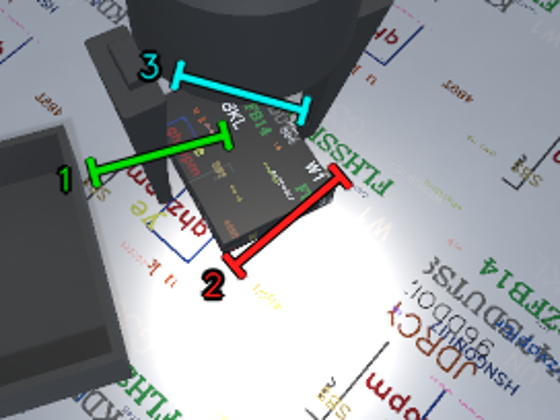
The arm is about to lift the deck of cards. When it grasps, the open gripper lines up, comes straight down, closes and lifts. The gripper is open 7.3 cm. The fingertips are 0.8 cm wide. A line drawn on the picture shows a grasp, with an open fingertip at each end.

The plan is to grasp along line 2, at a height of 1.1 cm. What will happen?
It slips out as the fingers close.
